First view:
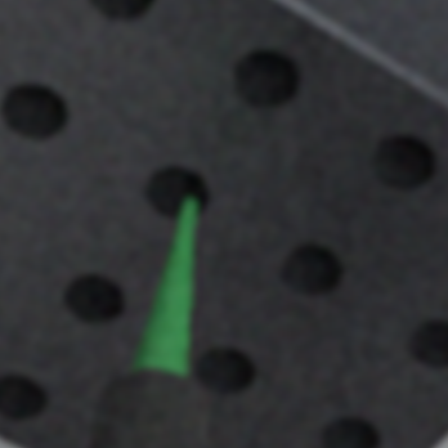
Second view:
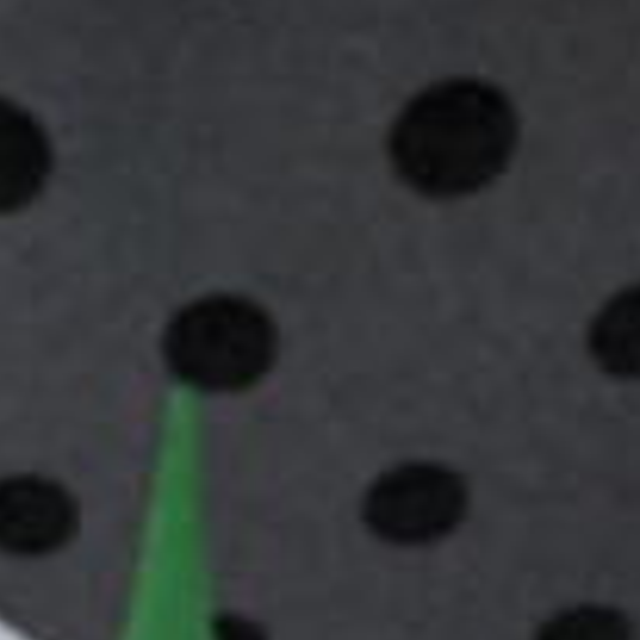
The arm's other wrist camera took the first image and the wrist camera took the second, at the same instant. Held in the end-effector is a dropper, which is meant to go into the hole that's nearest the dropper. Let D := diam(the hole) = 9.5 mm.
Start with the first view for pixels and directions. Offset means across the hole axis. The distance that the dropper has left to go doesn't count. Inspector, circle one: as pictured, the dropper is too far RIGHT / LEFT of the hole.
Right
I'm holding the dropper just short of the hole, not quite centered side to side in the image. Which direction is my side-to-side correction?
Leftward.
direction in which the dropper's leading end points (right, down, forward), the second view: [0.06, -0.68, 0.73]
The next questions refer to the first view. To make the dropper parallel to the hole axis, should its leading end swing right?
yes
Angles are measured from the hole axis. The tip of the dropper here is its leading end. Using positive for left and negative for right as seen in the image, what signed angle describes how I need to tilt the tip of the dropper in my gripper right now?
-3°
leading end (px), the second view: (184, 392)
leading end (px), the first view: (190, 204)
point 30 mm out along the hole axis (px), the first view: (131, 349)
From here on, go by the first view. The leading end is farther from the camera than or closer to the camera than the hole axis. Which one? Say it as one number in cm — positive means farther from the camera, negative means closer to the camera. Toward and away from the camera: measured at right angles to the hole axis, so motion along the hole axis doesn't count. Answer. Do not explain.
-0.2
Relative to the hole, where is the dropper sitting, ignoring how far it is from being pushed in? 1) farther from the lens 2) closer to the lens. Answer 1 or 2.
2
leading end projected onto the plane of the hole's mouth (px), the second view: (182, 358)
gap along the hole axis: 0.5 cm
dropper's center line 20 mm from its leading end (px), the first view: (171, 305)
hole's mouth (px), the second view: (220, 345)
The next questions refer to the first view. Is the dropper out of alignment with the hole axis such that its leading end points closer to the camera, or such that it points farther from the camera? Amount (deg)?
1 deg farther
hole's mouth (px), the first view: (177, 193)
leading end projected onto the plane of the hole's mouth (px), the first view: (195, 184)
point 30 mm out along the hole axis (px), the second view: (239, 606)
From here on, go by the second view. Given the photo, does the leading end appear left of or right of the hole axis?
left
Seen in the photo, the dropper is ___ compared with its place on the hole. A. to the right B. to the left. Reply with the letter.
B
